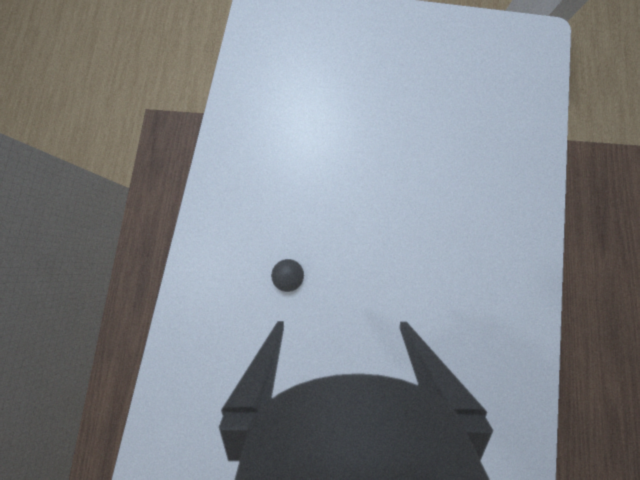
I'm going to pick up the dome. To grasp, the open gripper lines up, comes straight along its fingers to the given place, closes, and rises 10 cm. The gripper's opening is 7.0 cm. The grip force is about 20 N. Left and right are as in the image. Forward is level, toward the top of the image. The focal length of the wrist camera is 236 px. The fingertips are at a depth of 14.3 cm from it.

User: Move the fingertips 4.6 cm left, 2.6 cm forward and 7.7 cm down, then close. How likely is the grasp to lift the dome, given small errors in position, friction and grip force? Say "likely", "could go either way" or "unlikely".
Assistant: unlikely

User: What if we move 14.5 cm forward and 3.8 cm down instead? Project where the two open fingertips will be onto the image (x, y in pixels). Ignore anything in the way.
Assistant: (295, 137) and (377, 136)

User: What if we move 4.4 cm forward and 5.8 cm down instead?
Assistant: (296, 258) and (376, 258)

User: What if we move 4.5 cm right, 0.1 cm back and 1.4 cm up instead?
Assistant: (362, 332) and (492, 333)

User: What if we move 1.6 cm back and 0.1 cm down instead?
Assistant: (283, 352) and (400, 352)

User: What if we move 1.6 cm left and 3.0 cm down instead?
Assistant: (268, 315) and (364, 315)

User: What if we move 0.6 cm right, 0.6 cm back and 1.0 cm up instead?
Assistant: (291, 338) and (417, 339)
